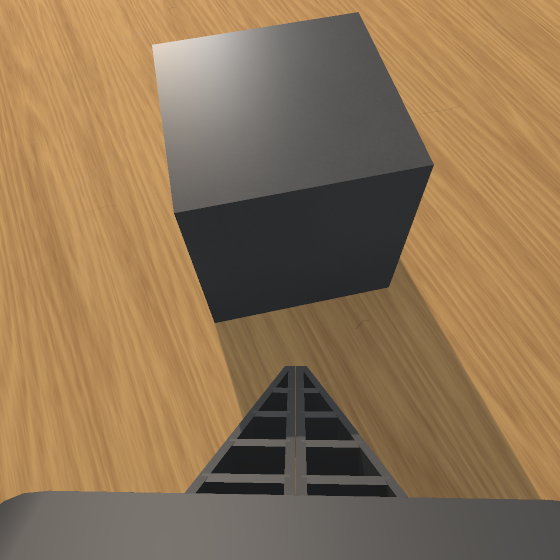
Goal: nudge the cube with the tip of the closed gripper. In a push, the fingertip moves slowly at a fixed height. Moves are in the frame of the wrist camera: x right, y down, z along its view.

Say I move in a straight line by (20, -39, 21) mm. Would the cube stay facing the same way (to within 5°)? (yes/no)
no
